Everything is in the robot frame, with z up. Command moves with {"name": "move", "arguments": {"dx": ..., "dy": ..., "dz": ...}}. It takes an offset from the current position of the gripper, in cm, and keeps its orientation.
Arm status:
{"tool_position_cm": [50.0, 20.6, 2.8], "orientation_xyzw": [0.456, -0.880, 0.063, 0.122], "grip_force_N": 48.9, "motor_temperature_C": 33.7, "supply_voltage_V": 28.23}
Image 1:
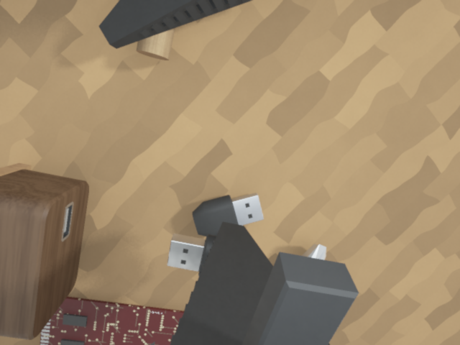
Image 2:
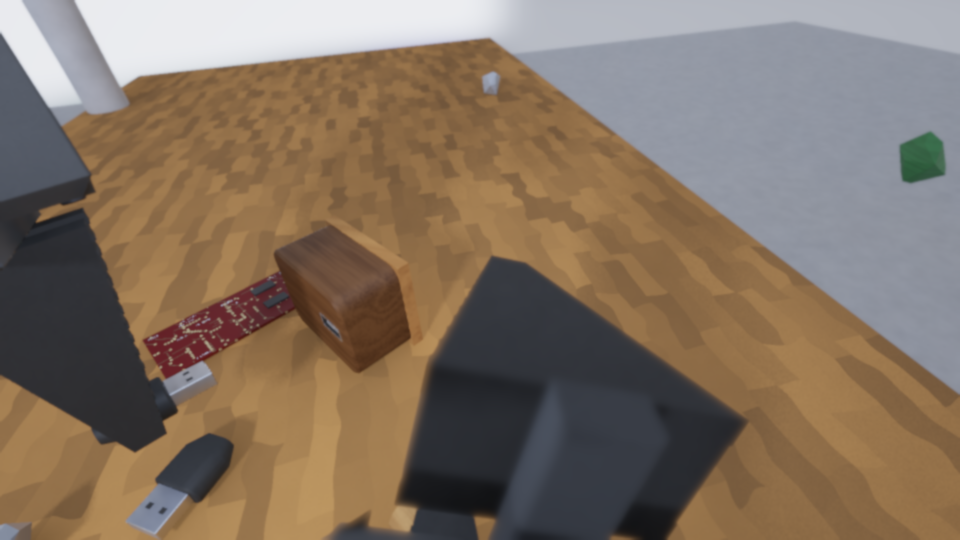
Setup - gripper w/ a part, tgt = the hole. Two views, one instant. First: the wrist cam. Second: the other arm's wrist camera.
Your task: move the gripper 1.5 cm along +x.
{"name": "move", "arguments": {"dx": 1.5, "dy": 0.0, "dz": 0.0}}
